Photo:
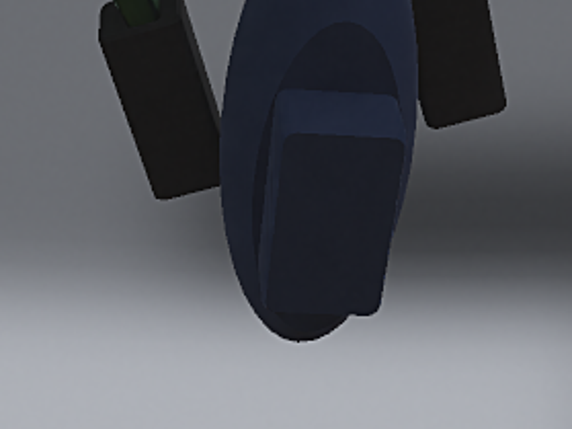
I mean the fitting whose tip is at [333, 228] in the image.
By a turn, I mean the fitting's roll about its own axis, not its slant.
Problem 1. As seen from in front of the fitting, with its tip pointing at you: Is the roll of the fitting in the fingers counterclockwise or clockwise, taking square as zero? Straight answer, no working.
clockwise
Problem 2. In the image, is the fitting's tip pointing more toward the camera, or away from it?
toward
